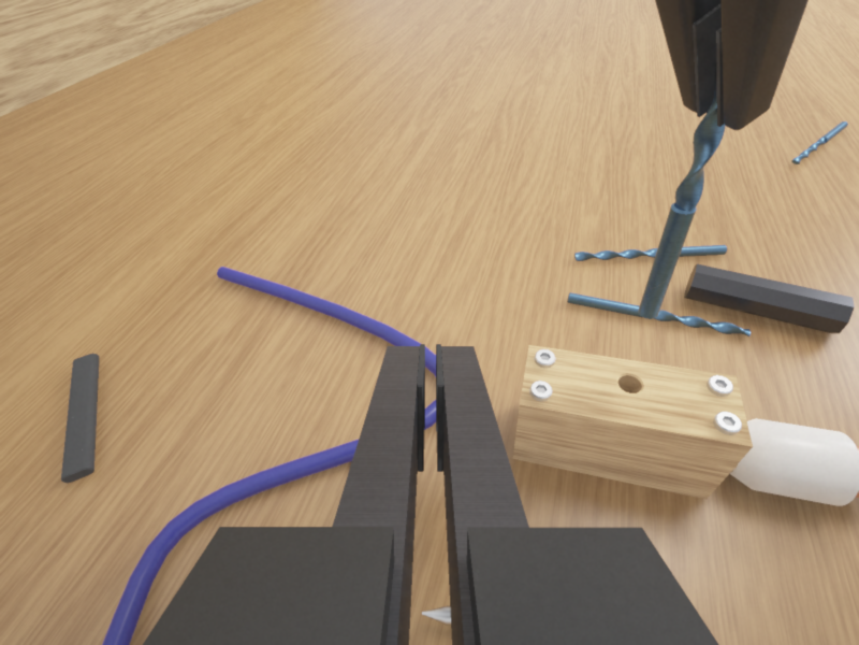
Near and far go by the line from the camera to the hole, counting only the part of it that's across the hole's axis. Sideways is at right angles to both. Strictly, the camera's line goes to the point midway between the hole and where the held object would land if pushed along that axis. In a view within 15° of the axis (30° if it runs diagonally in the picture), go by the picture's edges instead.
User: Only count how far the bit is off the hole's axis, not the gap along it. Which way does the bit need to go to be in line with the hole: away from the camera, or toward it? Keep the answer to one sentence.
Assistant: It needs to go toward the camera.
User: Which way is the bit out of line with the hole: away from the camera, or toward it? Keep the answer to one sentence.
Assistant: It is out of line away from the camera.
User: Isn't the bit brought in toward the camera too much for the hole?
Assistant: No
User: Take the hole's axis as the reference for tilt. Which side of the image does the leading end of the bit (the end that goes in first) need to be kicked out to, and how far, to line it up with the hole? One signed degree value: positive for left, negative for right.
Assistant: 2°
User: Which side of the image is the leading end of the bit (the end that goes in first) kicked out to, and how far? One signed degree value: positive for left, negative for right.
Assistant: -2°
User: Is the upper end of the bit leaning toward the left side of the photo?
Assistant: Yes
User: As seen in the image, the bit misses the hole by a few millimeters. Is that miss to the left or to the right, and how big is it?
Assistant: To the left, 2 mm
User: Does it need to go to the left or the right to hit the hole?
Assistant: right
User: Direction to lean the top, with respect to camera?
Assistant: Away from the camera.
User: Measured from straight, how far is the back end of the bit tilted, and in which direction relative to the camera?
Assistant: 2°, toward the camera
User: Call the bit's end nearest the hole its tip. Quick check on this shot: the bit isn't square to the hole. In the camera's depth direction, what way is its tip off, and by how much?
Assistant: Away from the camera, 2°
